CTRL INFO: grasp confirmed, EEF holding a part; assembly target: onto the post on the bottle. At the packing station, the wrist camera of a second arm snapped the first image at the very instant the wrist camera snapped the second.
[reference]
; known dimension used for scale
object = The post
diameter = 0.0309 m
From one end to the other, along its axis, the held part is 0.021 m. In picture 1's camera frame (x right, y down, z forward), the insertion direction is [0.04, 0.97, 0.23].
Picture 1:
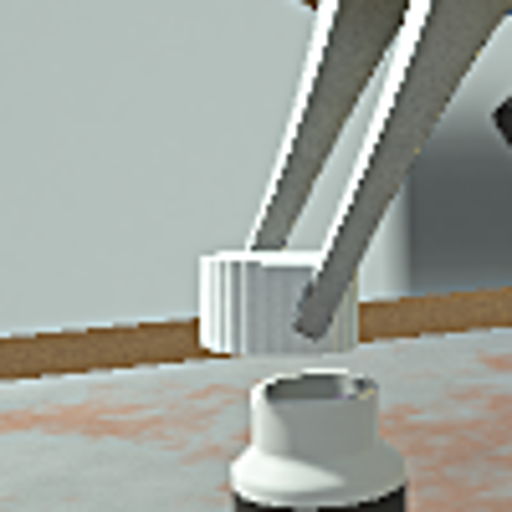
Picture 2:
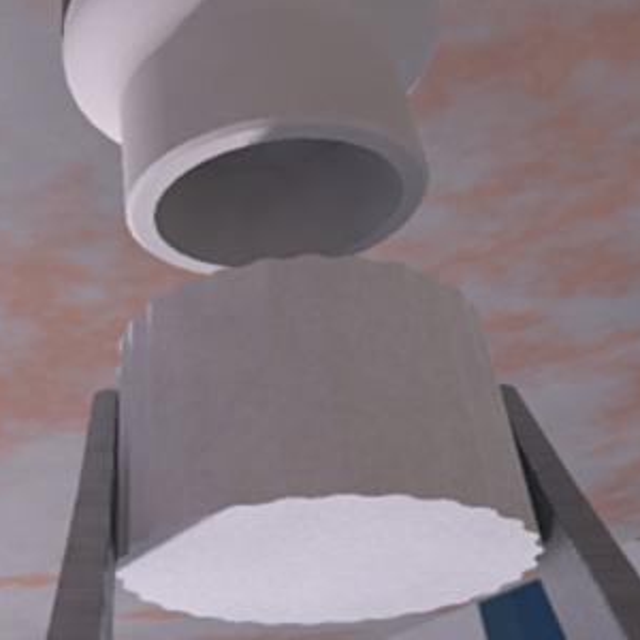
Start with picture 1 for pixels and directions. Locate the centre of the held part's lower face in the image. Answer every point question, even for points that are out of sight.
(280, 345)

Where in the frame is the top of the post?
(314, 386)

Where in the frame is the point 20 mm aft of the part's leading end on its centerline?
(280, 261)

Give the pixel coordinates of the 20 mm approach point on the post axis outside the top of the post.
(310, 305)

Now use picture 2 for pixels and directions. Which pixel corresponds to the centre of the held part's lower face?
(297, 353)

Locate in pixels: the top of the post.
(277, 210)

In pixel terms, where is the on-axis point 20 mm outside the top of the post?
(310, 402)

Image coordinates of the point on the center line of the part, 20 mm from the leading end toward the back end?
(323, 560)

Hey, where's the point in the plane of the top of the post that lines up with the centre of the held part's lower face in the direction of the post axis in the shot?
(280, 252)

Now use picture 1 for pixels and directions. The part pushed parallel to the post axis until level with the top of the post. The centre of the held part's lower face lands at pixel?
(283, 393)

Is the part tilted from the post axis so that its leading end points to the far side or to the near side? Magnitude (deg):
Near side, 5°

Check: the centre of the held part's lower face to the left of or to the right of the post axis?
Left

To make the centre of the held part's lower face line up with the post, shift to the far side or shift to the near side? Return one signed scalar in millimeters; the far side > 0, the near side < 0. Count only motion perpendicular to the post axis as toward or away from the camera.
+5.1

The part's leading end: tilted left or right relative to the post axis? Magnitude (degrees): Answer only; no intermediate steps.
Left, 3°

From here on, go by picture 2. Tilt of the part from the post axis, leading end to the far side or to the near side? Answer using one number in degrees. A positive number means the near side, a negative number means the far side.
-6
